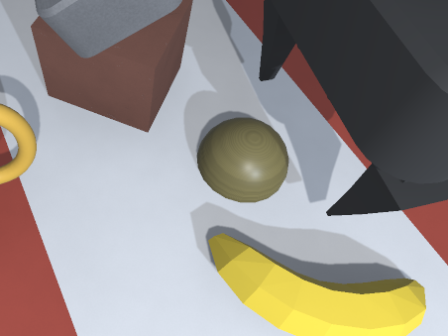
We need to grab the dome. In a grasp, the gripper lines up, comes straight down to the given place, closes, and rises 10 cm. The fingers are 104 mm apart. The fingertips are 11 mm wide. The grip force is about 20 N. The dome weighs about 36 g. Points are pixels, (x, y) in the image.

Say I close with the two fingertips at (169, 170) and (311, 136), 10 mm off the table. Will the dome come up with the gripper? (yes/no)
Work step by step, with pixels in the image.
Way in: clear.
The fingers overlap it by 21 mm from their tips.
Width at the pads: 56 mm
Once gripped, the pads press on it about 20° from head-on.
Weight: about 36 g
Center of mass: (245, 153), 1 mm horizontally from the middle of where it's gripped
The pads can hold that.
Answer: yes
